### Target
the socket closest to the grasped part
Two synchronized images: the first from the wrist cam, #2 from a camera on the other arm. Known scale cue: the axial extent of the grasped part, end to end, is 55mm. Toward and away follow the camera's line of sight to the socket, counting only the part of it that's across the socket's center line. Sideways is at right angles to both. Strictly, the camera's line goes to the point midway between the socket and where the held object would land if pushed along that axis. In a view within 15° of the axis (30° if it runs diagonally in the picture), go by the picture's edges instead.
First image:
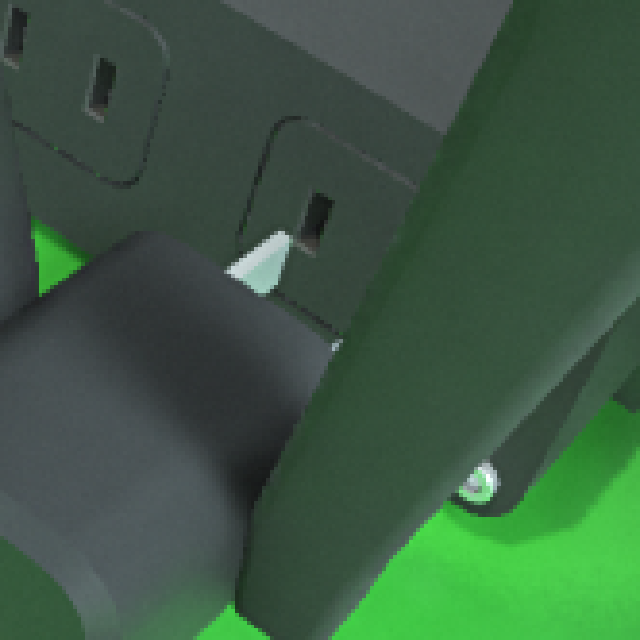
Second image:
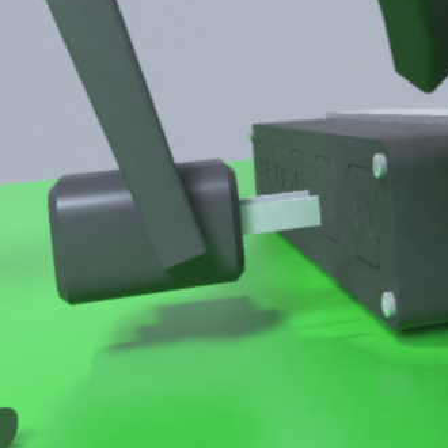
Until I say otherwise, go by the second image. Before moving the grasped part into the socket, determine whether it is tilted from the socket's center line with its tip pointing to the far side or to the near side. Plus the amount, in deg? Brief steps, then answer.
If it were straight, the grasped part would be seen about 79° from end-on
It's seen about 80° from end-on
Its back end leans 80 - 79 = 1° to the far side, so its tip points to the near side
So: 1 degree to the near side
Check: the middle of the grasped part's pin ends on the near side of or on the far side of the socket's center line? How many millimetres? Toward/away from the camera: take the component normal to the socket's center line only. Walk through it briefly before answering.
The second image: tip at (315, 207), socket at (362, 214)
The first image: tip at (331, 290), socket at (361, 254)
Let g be the gap along the axis, d the offset away from the second image's camera, and s the offset downward in the second image
s ≈ -2.9 mm
In the second image it looks 10.4 mm out along the axis: 0.97 g + 0.23 d = 10.4
In the first image it looks 0.9 mm across the axis (down is positive): -0.86 d + 0.51 s = 0.9
Solving: g = 11.4 mm, d = -2.8 mm
So: 2.8 mm to the near side
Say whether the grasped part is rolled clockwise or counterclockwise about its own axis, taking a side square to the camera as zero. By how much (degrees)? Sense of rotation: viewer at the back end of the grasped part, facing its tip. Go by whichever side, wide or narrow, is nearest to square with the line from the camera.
7 degrees clockwise
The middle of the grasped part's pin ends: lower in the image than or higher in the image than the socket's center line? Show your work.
Tip at (315, 207), socket at (362, 214)
Gap along the axis ≈ 11.4 mm
Pushed straight in, it lands at (363, 202)
Its miss has a component of 12.3 px toward the top of the picture
Scale that way ≈ 4.29 px/mm
Offset = 12.3 / 4.29 = 2.9 mm
So: Higher
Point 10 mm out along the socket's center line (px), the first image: (311, 295)
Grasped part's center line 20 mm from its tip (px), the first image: (212, 388)
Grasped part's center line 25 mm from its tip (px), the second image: (202, 221)
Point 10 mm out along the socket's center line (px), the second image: (320, 219)
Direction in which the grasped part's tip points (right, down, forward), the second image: [0.95, -0.10, 0.30]
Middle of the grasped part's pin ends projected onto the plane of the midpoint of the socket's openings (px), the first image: (388, 243)
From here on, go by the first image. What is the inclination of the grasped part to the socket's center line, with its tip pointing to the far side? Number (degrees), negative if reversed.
-2
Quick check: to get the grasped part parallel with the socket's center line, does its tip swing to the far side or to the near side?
Far side
